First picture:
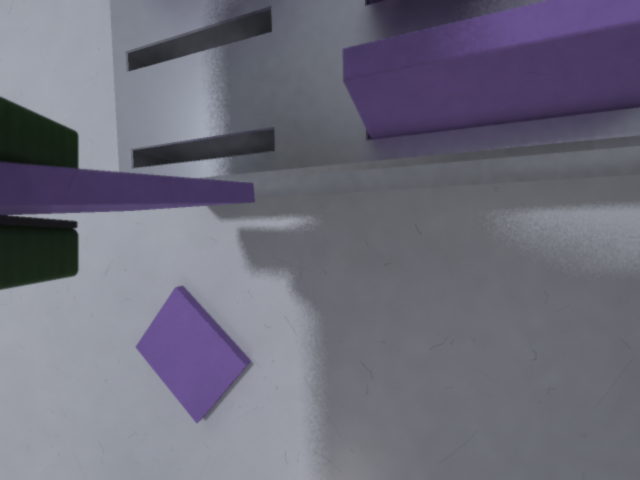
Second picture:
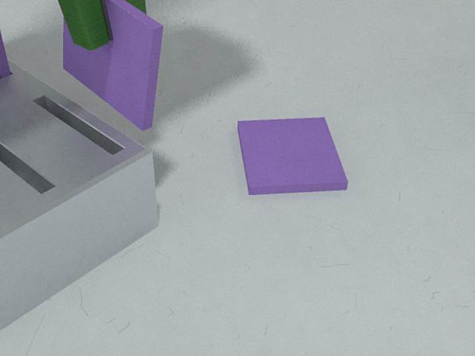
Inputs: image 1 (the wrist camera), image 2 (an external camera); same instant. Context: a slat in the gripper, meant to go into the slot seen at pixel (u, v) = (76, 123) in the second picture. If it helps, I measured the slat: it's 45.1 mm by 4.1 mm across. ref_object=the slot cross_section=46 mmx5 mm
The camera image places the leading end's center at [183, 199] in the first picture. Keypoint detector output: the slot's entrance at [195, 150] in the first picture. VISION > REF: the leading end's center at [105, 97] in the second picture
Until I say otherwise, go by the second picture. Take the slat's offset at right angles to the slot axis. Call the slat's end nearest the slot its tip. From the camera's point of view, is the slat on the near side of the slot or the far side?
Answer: The far side.
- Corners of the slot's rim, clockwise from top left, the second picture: [33, 100], [45, 95], [124, 147], [112, 154]
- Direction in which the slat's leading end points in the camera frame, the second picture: [-0.18, 0.74, 0.65]
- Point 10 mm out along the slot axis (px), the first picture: [163, 138]
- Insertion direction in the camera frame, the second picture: [-0.02, 0.77, 0.64]
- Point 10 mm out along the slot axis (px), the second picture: [72, 98]
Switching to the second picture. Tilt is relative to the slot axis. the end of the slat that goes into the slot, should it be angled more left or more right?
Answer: right
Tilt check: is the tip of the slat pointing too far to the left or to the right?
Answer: left
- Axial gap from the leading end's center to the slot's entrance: 4.7 mm
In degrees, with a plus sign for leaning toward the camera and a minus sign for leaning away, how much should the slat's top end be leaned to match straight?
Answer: -4°
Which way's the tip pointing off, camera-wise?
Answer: Away from the camera.
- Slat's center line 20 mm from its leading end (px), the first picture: [90, 198]
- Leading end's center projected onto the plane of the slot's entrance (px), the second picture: [107, 108]
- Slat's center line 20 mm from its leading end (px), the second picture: [108, 48]
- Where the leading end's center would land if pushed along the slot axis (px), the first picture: [197, 200]
